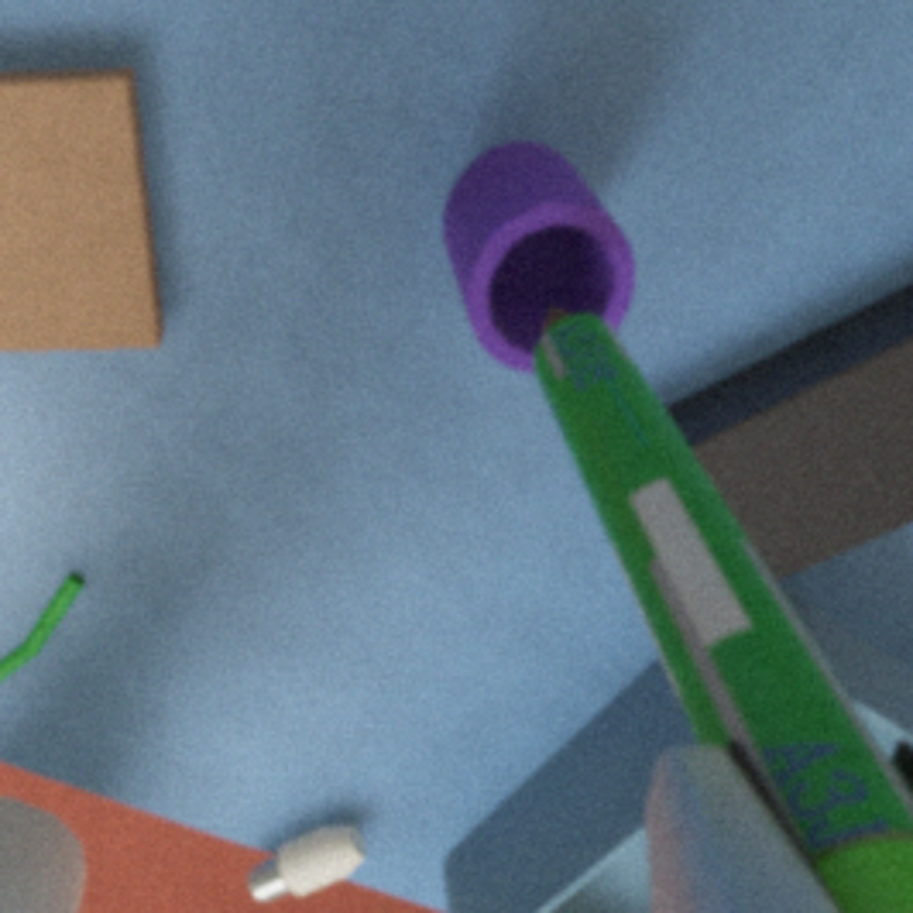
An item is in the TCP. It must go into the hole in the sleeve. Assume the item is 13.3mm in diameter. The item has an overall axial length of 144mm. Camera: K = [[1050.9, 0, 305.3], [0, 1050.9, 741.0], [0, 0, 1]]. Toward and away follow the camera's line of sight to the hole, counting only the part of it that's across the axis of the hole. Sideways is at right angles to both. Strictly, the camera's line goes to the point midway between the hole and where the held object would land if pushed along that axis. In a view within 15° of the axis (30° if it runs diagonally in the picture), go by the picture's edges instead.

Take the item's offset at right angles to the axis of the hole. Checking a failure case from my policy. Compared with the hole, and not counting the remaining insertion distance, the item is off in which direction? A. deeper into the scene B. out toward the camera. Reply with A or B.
A

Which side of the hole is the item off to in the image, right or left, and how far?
Left, 1.3 mm

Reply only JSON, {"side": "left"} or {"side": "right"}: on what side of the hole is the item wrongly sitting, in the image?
{"side": "left"}
